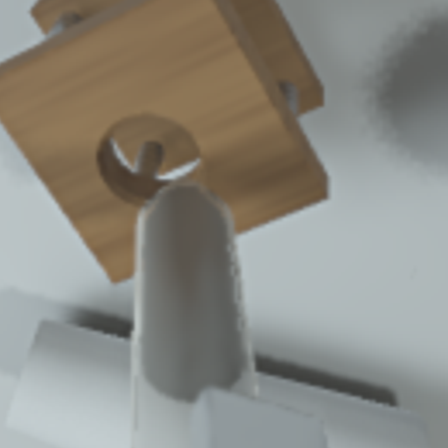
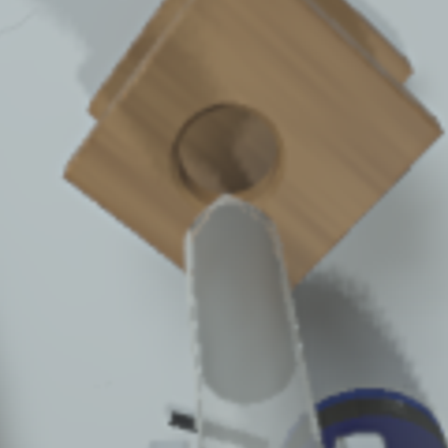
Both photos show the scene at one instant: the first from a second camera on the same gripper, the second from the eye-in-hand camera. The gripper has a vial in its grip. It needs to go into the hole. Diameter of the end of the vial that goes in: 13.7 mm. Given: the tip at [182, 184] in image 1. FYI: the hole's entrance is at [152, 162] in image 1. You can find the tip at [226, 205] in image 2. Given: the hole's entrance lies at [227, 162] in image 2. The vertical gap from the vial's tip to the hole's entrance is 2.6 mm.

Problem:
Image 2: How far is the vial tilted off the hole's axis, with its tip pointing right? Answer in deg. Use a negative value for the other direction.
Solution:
-5
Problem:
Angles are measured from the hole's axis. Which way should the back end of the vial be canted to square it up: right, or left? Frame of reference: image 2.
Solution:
It should be canted left.
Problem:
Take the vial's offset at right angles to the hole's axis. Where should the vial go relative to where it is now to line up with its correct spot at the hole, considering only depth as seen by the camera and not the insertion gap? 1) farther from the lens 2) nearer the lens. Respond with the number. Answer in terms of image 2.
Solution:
2
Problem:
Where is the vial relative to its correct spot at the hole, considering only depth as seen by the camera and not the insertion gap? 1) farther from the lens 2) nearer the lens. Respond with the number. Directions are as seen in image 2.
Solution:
1
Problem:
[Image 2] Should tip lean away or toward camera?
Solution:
away
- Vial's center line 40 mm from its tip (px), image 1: [192, 360]
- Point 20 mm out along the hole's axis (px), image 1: [131, 236]
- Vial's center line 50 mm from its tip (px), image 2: [255, 416]
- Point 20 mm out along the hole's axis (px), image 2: [226, 214]
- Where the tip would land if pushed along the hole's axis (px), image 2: [226, 198]
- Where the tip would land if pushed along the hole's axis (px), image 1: [184, 175]
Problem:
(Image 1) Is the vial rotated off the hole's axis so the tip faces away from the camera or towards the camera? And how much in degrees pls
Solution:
Away, 3°
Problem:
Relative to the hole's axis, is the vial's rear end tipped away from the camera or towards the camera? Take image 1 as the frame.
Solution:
Towards
